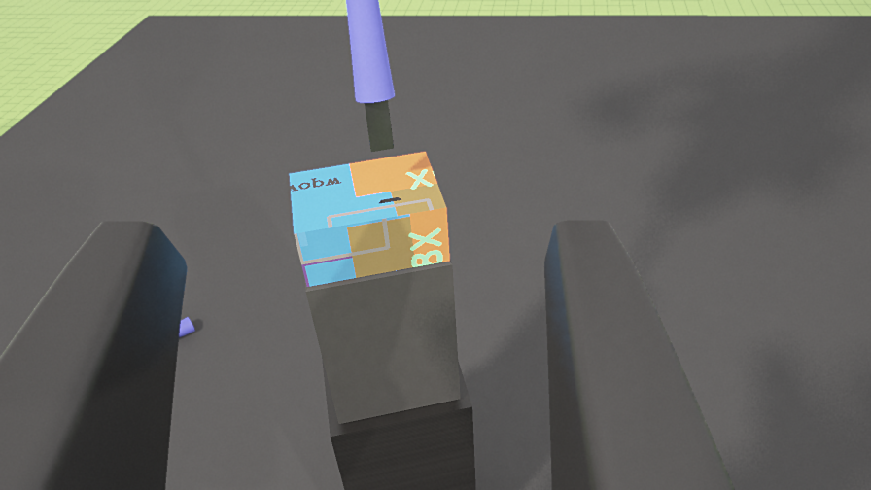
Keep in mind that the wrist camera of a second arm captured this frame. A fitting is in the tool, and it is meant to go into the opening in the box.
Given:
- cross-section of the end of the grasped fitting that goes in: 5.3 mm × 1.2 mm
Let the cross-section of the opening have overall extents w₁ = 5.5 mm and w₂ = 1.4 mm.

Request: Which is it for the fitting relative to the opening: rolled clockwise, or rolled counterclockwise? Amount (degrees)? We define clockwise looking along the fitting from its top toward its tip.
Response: Counterclockwise, 2°
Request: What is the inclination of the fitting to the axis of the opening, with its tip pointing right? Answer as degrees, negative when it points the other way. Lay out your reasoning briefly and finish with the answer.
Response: Tip at (382, 149)
30 mm back along its center line: (363, 11)
If it were straight, that would be at (365, 19)
The difference has a component of 0.8 px left
At about 4.97 px/mm, that's 0.8 / 4.97 = 0.2 mm
Its top leans asin(0.2 / 30) = 0° that way
Answer: 0
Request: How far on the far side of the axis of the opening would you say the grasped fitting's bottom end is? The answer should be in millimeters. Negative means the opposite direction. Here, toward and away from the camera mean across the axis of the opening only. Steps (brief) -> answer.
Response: Tip at (382, 149), opening at (389, 200)
Gap along the axis ≈ 11.4 mm
Pushed straight in, it lands at (387, 190)
Its miss has a component of 9.7 px to the far side
Scale that way ≈ 2.46 px/mm
Offset = 9.7 / 2.46 = 3.9 mm
Answer: 3.9
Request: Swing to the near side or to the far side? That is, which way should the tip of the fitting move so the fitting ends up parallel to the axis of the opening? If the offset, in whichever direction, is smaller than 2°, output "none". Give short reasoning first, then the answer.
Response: If it were straight, the fitting would be seen about 59° from end-on
It's seen about 70° from end-on
Its top leans 70 - 59 = 11° to the far side, so its tip points to the near side
Answer: Far side
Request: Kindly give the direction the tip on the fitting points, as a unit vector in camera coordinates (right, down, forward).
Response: [0.09, 0.88, 0.47]
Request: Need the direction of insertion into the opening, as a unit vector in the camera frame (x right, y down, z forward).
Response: [0.06, 0.77, 0.64]
